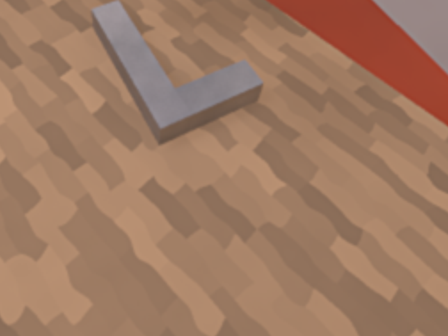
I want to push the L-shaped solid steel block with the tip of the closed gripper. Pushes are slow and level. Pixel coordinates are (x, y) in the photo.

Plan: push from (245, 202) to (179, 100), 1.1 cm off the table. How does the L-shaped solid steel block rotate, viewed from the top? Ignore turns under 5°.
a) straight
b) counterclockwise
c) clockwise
a
